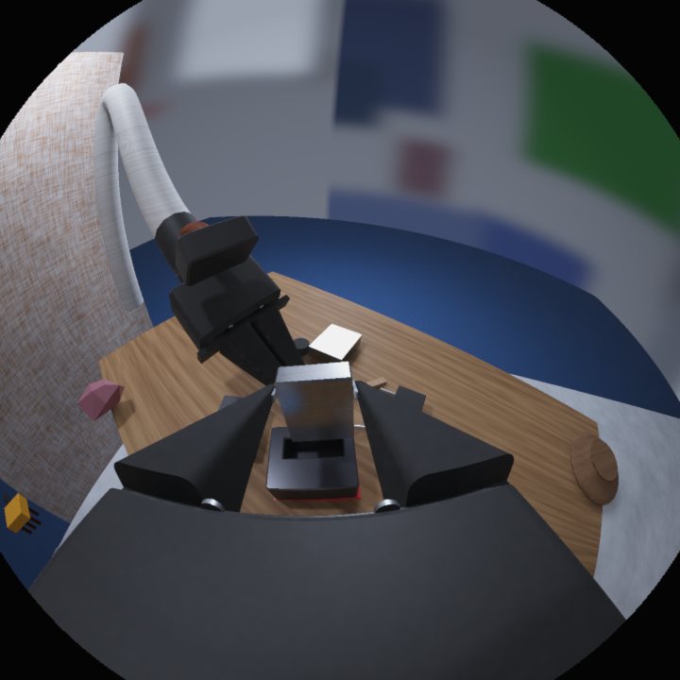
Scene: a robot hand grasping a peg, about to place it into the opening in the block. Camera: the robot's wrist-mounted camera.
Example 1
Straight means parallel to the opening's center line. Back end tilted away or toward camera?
away
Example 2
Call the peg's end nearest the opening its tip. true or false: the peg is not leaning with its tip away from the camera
true
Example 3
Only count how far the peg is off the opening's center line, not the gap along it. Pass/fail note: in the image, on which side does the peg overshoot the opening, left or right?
Right
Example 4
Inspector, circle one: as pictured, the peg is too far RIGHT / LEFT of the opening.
Right
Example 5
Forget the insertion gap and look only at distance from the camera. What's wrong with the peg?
Too far from the camera.
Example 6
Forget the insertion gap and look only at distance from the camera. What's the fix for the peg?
Move it toward the camera.
